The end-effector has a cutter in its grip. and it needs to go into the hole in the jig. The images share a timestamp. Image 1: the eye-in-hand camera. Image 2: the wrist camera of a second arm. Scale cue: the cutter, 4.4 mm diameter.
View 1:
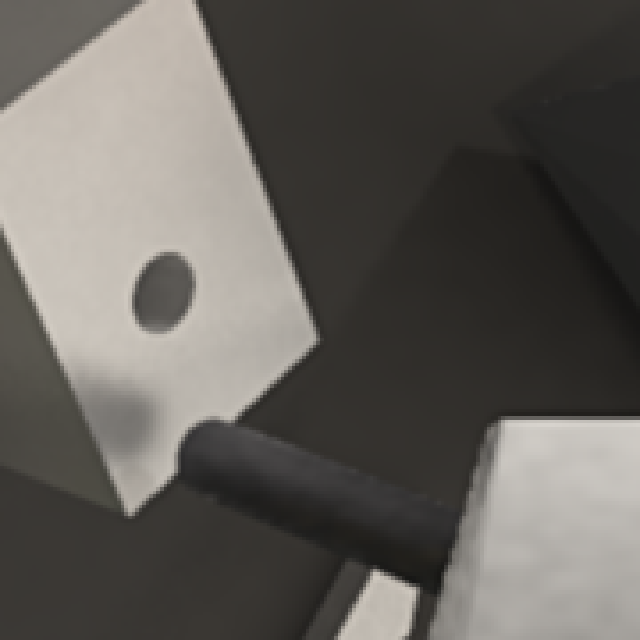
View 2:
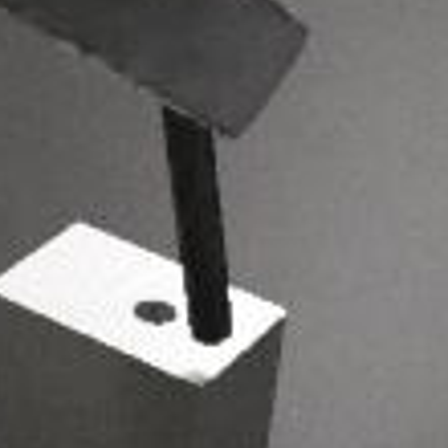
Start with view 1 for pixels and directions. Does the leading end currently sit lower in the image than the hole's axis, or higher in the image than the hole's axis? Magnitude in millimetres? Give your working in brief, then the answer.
Leading end at (204, 454), hole at (163, 293)
Gap along the axis ≈ 2.6 mm
Pushed straight in, it lands at (172, 442)
Its miss has a component of 137.9 px toward the bottom of the picture
Scale that way ≈ 18.01 px/mm
Offset = 137.9 / 18.01 = 7.7 mm
=> 7.7 mm lower

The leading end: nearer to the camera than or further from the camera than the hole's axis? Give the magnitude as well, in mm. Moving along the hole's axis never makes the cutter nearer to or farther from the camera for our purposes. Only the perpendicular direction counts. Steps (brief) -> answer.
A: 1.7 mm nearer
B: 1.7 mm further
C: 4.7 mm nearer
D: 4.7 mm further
View 1: leading end at (204, 454), hole at (163, 293)
View 2: leading end at (212, 335), hole at (155, 311)
Let g be the gap along the axis, d the offset away from view 1's camera, and s the offset downward in view 1
s ≈ 7.7 mm
In view 1 it looks 5.0 mm out along the axis: 0.71 g + 0.7 d - 0.02 s = 5.0
In view 2 it looks 5.7 mm across the axis (right is positive): 0.99 d + 0.13 s = 5.7
Solving: g = 2.6 mm, d = 4.7 mm
=> D

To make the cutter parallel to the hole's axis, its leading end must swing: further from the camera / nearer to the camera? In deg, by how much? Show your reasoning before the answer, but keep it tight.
If it were straight, the cutter would be seen about 47° from end-on
It's seen about 36° from end-on
Its tail end leans 47 - 36 = 11° nearer to the camera, so its leading end points further from the camera
=> 11 degrees nearer

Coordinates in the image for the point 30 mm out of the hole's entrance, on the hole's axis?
(584, 431)

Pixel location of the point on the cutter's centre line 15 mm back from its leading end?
(364, 519)

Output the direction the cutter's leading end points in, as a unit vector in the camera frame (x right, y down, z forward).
[-0.66, -0.17, 0.73]

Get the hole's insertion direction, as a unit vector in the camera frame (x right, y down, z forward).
[-0.78, -0.22, 0.59]

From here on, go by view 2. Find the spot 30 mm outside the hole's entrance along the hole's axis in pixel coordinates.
(182, 45)

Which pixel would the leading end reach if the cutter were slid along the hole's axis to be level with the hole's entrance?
(209, 357)
